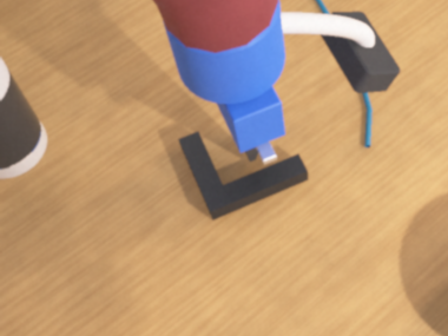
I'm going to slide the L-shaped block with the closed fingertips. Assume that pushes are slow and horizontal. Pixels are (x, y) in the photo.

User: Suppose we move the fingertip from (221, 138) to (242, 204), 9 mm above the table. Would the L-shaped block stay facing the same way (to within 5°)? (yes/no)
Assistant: yes
